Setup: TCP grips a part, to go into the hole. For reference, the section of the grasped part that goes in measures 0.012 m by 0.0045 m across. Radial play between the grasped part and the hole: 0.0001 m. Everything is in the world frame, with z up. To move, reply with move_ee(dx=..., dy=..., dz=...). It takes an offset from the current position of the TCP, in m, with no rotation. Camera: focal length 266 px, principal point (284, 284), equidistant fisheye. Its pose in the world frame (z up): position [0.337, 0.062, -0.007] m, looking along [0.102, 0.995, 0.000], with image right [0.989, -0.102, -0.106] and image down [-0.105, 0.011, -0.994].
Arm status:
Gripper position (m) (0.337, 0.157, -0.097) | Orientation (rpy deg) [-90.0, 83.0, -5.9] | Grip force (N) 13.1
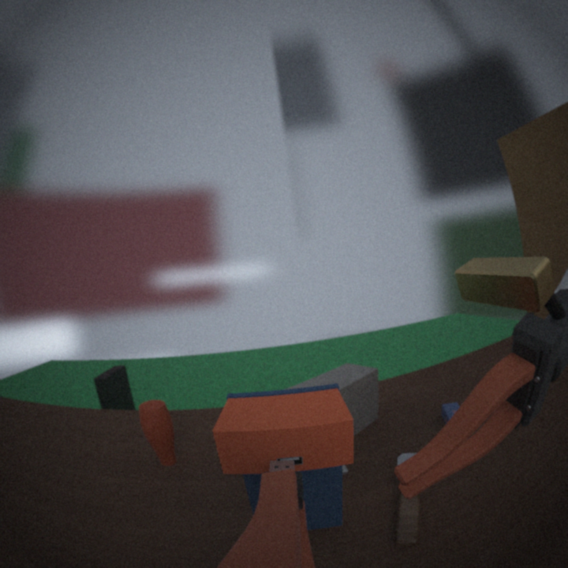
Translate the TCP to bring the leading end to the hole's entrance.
move_ee(dx=0.004, dy=0.002, dz=-0.001)
